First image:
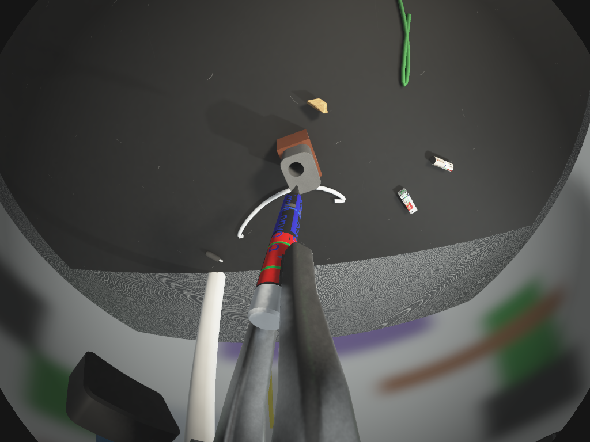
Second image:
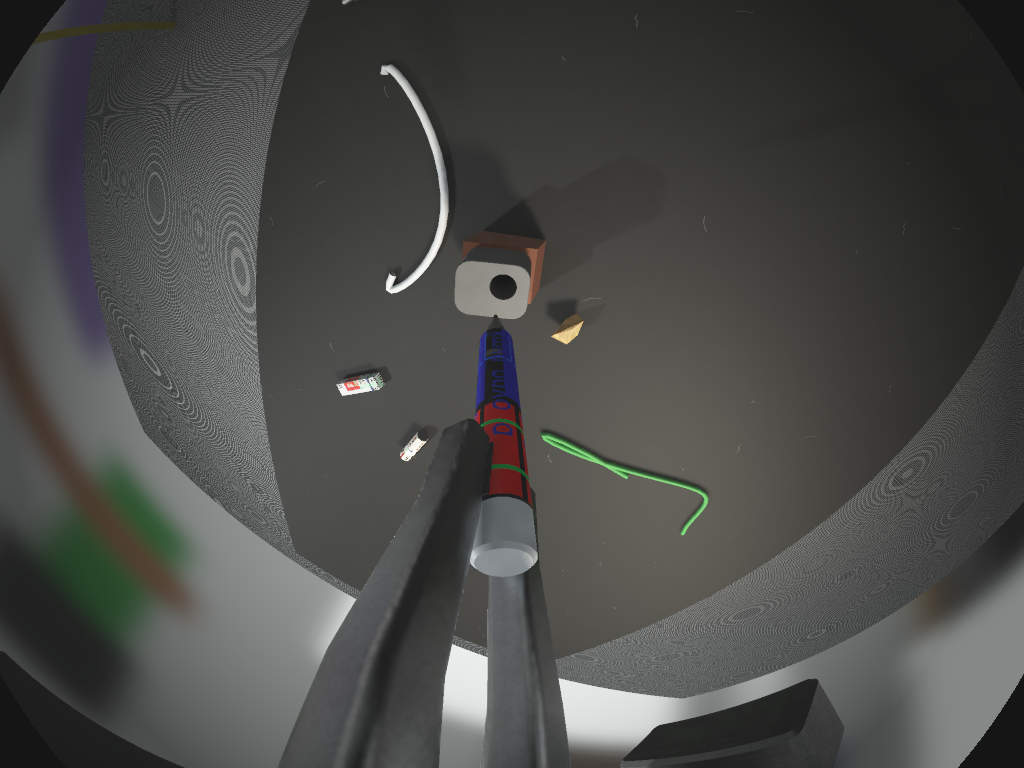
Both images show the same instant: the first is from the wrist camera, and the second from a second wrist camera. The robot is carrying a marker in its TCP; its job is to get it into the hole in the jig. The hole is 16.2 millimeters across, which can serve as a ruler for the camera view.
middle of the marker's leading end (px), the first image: x=296, y=186
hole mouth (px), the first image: x=296, y=169
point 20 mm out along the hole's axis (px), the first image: x=296, y=176
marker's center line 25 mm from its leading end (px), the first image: x=294, y=197
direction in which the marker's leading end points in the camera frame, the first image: [0.09, -0.49, 0.87]
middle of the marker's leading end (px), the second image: x=495, y=315
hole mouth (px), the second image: x=503, y=287
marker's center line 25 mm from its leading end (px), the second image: x=496, y=336
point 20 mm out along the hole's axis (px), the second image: x=499, y=299
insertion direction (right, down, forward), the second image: [0.07, -0.56, 0.82]
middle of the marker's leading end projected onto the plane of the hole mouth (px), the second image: x=502, y=287
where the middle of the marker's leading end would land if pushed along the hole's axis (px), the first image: x=296, y=169
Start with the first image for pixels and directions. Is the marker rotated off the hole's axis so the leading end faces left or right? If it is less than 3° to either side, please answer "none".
right
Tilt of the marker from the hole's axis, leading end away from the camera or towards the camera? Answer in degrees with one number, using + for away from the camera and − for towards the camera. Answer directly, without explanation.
5
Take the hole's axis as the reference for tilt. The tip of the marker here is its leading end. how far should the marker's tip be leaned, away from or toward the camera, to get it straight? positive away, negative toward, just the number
-5°
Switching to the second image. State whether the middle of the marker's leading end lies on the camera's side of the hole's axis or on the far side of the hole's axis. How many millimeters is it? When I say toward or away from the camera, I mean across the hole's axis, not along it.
0.5 mm to the far side
